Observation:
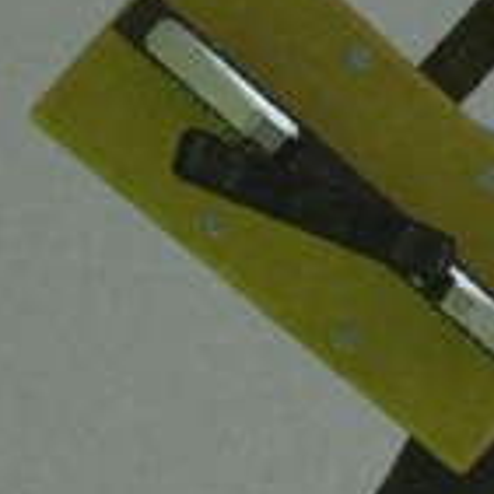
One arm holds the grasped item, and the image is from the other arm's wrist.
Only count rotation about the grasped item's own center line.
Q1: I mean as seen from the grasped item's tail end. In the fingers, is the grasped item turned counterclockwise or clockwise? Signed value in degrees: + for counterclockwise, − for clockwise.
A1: -20

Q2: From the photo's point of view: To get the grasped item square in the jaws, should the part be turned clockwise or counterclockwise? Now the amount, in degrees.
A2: Clockwise, 20 degrees

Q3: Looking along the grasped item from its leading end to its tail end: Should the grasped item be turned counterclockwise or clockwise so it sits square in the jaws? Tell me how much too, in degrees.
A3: Clockwise, 20 degrees

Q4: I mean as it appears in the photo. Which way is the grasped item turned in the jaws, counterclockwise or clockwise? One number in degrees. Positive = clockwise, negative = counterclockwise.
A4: -20

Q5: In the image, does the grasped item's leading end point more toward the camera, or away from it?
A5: Toward
